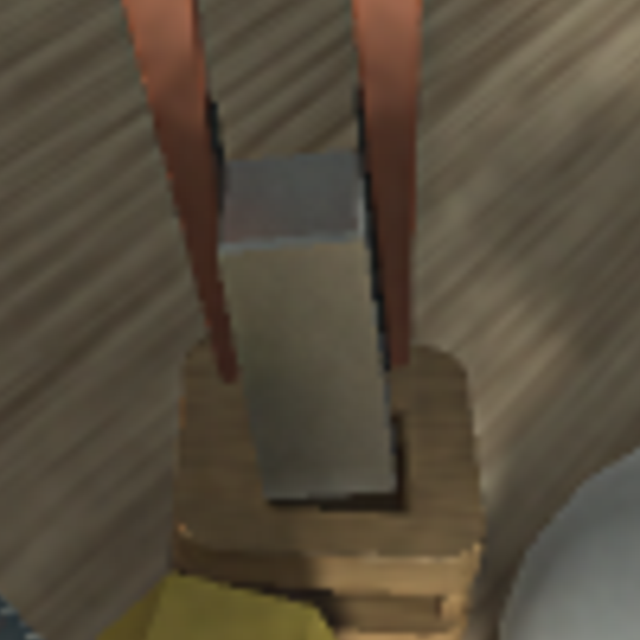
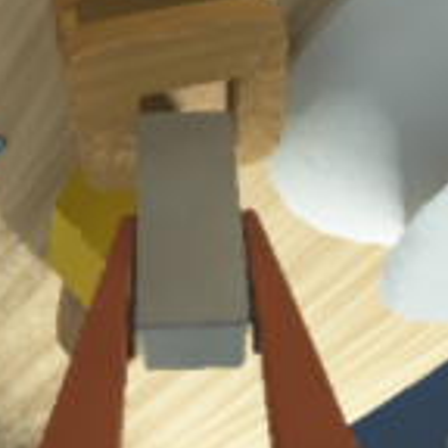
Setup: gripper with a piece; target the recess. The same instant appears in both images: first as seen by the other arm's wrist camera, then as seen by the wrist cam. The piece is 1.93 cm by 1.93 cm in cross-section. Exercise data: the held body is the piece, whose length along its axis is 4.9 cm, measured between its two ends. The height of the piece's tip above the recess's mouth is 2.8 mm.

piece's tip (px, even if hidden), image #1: [329, 450]
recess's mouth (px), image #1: [338, 456]
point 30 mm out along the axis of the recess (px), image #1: [357, 309]
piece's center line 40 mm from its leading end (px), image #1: [298, 249]
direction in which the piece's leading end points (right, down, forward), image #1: [0.13, 0.80, 0.58]
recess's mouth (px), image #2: [189, 122]
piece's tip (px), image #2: [185, 138]
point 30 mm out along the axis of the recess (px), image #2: [225, 235]
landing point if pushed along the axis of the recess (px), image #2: [182, 129]
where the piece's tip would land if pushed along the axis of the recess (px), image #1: [328, 463]
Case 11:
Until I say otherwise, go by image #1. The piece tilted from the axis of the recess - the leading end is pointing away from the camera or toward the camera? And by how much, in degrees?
away, 2°
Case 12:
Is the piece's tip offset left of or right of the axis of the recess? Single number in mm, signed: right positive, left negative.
-1.4
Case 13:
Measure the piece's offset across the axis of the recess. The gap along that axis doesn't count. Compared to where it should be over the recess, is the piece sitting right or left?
left
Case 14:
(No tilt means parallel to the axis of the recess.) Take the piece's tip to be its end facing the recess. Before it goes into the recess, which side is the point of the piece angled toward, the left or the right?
It's angled toward the right.
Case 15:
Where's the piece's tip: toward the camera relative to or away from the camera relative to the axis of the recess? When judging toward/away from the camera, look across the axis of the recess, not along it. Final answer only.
toward
